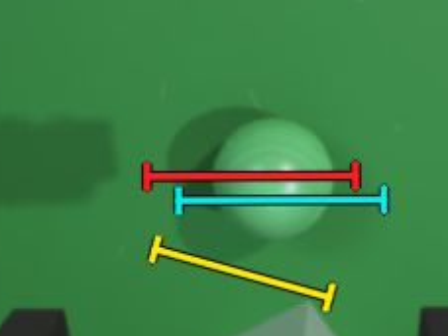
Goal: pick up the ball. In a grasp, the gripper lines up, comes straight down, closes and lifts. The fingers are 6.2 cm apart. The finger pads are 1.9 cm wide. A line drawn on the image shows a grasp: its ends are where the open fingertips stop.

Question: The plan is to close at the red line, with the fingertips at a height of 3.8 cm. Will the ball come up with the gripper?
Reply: No.
